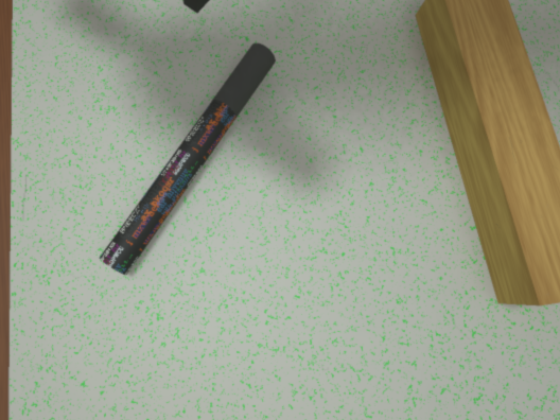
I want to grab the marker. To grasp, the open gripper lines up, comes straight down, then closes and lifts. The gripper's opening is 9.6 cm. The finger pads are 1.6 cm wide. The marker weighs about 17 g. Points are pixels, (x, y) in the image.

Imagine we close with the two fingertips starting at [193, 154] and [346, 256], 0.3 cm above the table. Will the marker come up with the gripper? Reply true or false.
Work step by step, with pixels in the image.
Way in: a finger hits the marker at [200, 134].
Answer: false
